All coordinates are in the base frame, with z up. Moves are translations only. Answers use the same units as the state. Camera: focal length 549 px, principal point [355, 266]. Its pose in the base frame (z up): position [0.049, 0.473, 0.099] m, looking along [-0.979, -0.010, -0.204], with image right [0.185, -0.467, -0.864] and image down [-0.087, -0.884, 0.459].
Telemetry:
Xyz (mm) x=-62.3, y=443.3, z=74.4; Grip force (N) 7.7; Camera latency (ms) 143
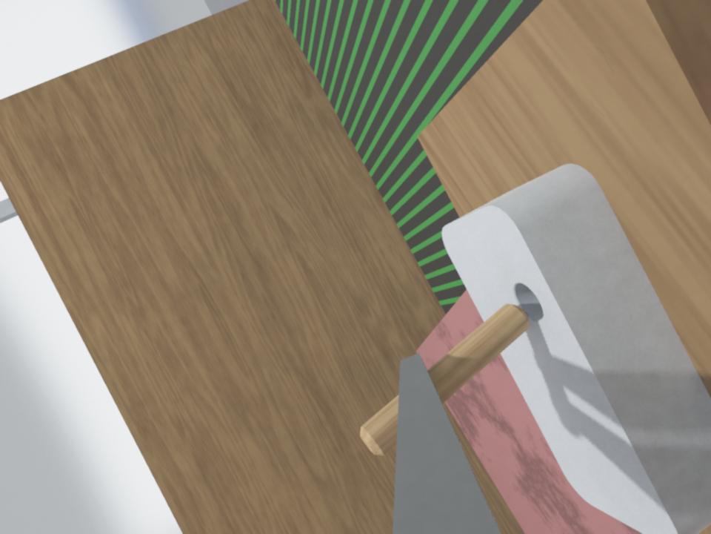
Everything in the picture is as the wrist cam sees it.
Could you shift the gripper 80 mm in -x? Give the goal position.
x=-142.3, y=443.3, z=74.4
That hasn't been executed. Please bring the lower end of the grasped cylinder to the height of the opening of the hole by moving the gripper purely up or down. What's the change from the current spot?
x=0.0, y=0.0, z=-1.5
